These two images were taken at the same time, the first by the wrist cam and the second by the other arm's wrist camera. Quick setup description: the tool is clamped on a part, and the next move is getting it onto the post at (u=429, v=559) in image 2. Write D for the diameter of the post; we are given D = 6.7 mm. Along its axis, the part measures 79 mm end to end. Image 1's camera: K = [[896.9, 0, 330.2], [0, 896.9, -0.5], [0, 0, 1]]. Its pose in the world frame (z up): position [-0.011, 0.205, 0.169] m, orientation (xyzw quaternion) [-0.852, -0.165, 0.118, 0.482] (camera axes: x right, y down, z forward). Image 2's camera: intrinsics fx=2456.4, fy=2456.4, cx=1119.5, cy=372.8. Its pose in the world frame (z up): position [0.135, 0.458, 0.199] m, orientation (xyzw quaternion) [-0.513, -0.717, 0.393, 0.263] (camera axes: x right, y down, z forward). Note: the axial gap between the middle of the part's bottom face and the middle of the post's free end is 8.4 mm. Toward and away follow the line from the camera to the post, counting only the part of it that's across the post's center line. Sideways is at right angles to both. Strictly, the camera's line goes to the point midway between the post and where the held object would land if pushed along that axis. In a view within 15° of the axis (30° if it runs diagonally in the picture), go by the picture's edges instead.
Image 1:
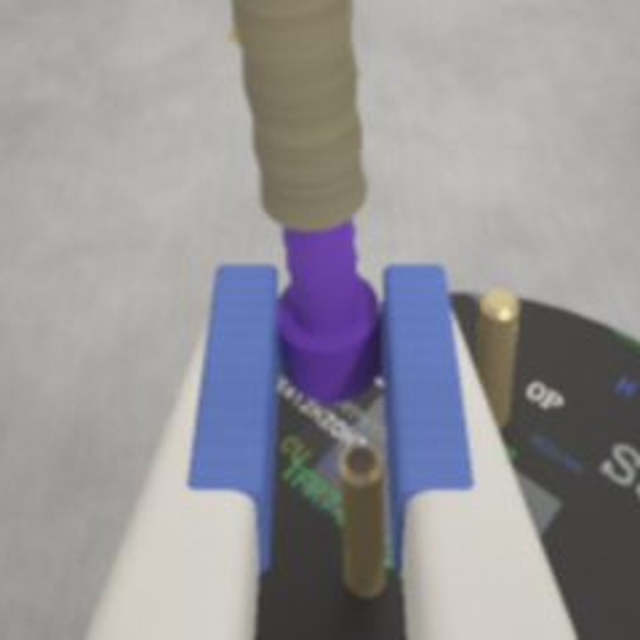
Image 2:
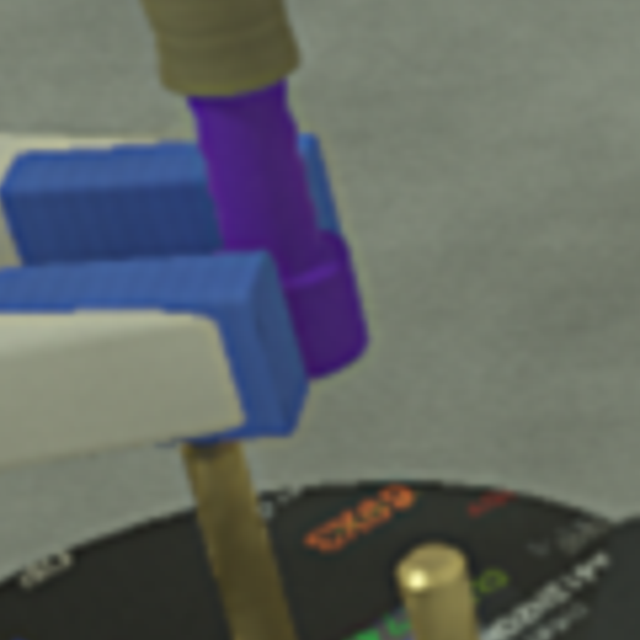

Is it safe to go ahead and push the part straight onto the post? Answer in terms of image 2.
No. Tilt the part's top 2° to the near side, pivoting on its leading end. Move the part 8.1 mm right and 33.5 mm to the near side. Then slide it straight on.
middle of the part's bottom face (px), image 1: [333, 359]
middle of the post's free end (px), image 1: [499, 299]
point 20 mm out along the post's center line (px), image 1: [506, 216]
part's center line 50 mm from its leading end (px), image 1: [303, 105]
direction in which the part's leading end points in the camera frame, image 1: [0.08, 0.86, 0.51]
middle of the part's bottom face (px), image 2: [299, 351]
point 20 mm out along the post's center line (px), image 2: [393, 403]
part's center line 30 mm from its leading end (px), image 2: [242, 111]
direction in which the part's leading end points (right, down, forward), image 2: [0.03, 0.85, 0.52]
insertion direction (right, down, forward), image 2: [0.03, 0.83, 0.55]
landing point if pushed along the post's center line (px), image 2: [315, 412]
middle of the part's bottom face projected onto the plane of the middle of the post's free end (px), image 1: [335, 394]
